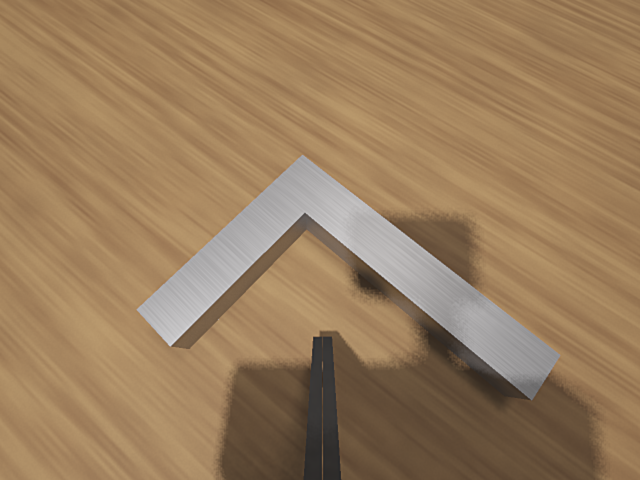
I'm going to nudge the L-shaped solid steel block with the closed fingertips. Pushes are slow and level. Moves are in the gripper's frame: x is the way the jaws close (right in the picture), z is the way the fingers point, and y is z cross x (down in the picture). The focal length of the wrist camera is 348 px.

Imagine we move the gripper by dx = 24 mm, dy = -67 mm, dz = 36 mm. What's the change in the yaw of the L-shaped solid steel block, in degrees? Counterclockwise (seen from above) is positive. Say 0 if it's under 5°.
16
